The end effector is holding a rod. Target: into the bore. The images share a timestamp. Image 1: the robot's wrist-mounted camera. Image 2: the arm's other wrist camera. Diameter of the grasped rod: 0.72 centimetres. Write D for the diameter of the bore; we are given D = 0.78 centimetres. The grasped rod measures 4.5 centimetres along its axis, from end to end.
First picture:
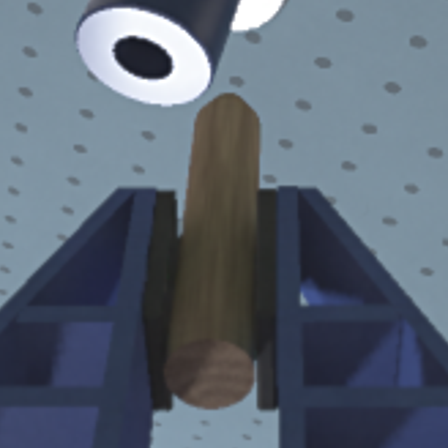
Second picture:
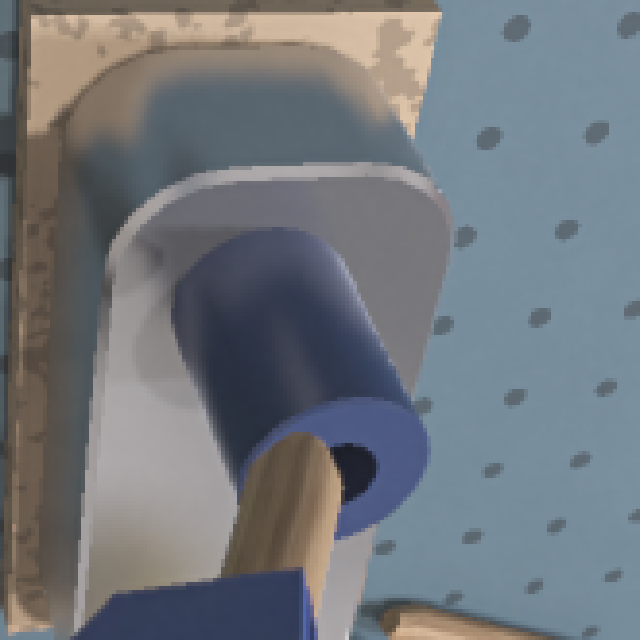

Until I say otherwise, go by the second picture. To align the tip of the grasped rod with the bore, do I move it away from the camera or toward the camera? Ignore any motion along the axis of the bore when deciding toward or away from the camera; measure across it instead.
Away

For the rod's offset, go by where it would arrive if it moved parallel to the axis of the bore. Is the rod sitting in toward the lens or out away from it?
in

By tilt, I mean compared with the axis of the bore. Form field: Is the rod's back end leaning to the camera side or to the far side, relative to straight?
The back end leans 18° to the camera side.

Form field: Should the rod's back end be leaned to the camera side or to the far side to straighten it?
The back end should be leaned 18° to the far side.

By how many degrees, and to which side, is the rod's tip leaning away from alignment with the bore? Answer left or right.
20 degrees, right

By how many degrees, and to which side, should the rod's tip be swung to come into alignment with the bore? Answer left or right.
20 degrees, left

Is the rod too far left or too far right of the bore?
left
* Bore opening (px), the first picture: [143, 58]
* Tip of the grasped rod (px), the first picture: [228, 108]
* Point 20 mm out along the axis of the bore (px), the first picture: [88, 189]
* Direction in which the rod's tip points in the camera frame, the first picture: [0.02, -0.52, 0.85]
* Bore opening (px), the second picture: [335, 477]
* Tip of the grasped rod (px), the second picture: [302, 452]
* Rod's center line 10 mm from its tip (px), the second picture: [283, 531]
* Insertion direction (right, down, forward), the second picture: [-0.28, -0.74, 0.61]
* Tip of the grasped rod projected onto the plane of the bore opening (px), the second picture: [272, 383]
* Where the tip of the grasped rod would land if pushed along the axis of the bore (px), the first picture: [247, 55]

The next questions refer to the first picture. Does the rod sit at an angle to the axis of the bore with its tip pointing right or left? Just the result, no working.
Left

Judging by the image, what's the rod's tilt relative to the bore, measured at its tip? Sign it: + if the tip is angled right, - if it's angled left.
-6°
